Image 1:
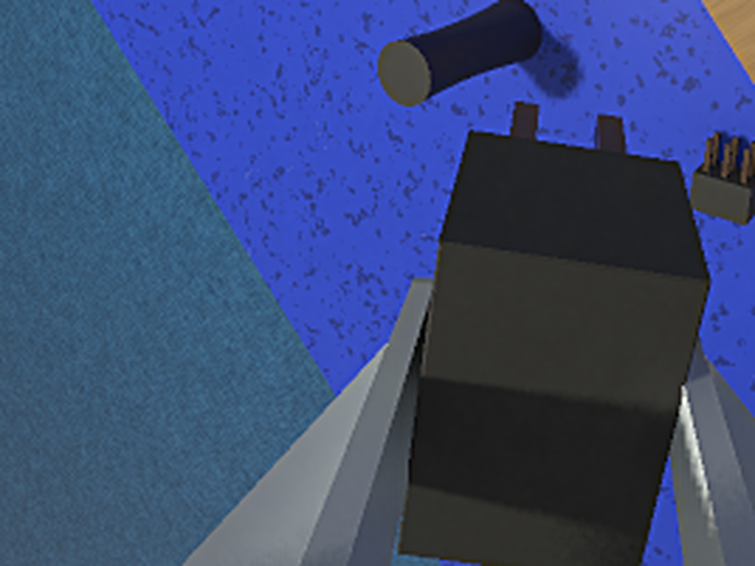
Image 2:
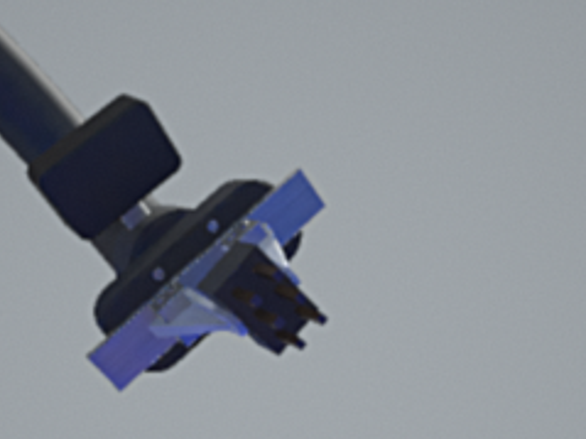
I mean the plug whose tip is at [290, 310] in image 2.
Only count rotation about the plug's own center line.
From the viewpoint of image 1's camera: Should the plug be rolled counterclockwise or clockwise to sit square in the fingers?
Counterclockwise

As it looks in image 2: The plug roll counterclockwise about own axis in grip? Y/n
Yes

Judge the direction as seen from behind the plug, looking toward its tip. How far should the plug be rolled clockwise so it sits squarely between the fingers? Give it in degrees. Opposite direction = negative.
-7.0

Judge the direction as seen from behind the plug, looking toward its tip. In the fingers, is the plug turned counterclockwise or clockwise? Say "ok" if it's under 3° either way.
Clockwise

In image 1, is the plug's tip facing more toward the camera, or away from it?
Away
